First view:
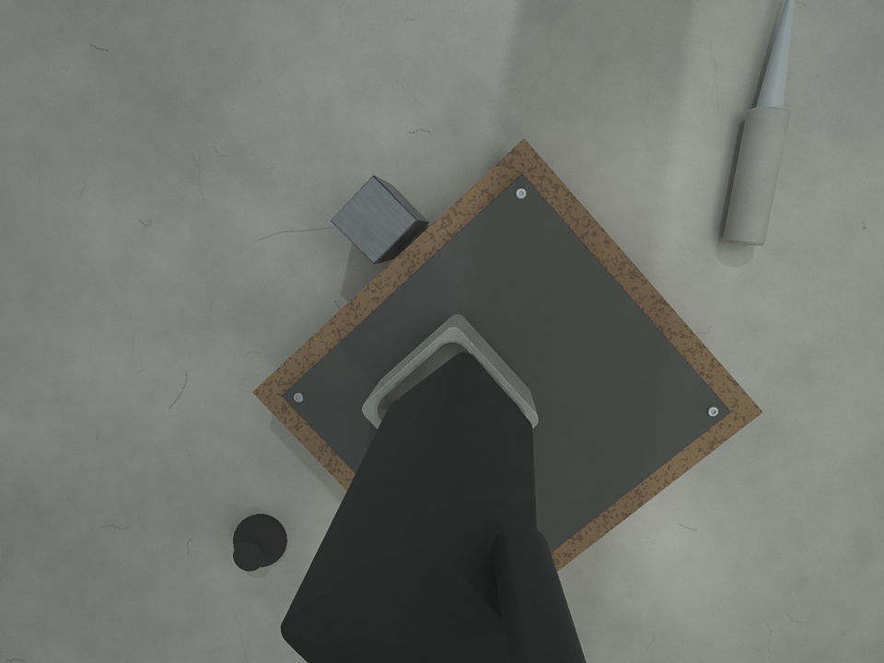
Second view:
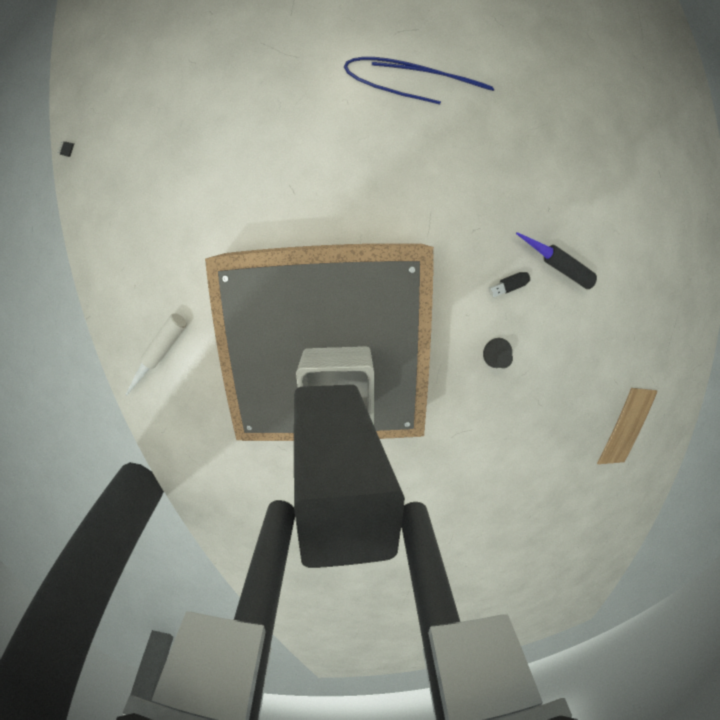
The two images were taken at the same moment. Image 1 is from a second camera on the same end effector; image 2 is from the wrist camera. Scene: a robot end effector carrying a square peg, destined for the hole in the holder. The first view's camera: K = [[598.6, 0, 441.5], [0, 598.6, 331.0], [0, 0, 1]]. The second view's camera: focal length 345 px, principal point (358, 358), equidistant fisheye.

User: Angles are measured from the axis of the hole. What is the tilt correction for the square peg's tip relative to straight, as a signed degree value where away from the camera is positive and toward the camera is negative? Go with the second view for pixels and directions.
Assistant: -5°
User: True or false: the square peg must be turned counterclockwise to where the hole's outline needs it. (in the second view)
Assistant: True
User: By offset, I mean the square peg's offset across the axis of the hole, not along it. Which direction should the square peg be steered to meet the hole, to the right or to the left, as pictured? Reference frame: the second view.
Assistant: It should be steered to the right.
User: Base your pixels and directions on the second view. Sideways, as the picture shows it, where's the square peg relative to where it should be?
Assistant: Too far left
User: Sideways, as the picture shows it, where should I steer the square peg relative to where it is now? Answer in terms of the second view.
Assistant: Further right
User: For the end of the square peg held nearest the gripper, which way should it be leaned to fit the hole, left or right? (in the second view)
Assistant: left
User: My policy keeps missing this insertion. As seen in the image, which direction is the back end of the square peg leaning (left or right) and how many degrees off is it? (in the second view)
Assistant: Right, 7 degrees
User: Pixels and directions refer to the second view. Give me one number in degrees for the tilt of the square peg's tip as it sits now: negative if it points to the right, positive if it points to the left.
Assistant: +7°
